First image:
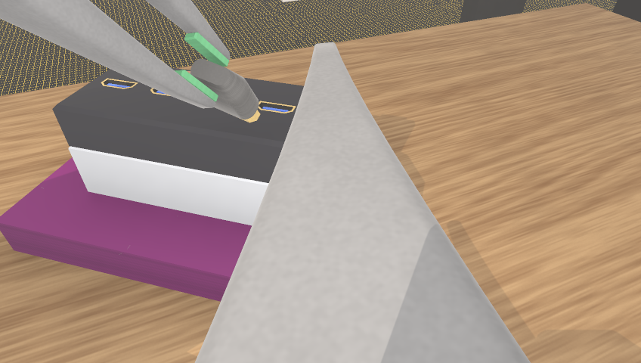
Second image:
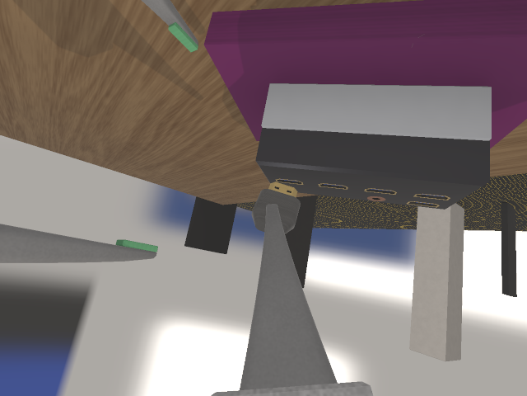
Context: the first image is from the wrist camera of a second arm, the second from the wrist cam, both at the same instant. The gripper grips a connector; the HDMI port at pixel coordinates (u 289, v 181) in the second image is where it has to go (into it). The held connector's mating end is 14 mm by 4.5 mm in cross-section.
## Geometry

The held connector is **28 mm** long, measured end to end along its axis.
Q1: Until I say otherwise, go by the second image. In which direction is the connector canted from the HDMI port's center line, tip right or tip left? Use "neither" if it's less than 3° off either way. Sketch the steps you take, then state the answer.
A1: Tip at (283, 187)
10 mm back along its center line: (279, 200)
If it were straight, that would be at (280, 207)
The difference has a component of 2.1 px left
At about 2.08 px/mm, that's 2.1 / 2.08 = 1.0 mm
Its tail end leans asin(1.0 / 10) = 6° that way, so its tip points right
So: right

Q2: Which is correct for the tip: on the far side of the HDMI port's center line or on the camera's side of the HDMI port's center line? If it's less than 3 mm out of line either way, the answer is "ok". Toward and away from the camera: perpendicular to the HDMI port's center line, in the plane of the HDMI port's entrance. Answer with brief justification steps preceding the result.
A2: The second image: tip at (283, 187), HDMI port at (289, 181)
The first image: tip at (241, 112), HDMI port at (275, 107)
Let g be the gap along the axis, d the offset away from the second image's camera, and s the offset to the right in the second image
s ≈ -2.2 mm
In the second image it looks 3.5 mm out along the axis: 0.96 g + 0.3 d = 3.5
In the first image it looks -12.3 mm across the axis (right is positive): 0.55 d - 0.83 s = -12.3
Solving: g = 11.7 mm, d = -25.7 mm
So: camera's side

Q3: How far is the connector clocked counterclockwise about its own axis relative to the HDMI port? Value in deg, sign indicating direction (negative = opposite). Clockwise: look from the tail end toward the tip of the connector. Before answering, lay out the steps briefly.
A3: Across its tip, its midline runs from (270, 183) to (297, 191)
Matched to the HDMI port, that would run from (270, 186) to (297, 189)
So it's rolled about 14° clockwise
So: -14

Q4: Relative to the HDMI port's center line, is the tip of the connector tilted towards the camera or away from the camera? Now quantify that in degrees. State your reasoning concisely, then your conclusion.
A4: If it were straight, the connector would be seen about 74° from end-on
It's seen about 41° from end-on
Its tail end leans 74 - 41 = 33° towards the camera, so its tip points away from the camera
So: 33° away
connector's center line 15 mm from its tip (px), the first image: (226, 93)
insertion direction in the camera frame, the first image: [-0.01, 0.77, 0.64]
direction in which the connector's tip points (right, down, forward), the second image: [0.26, -0.64, 0.72]
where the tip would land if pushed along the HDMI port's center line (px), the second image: (287, 166)
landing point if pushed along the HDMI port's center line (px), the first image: (244, 139)
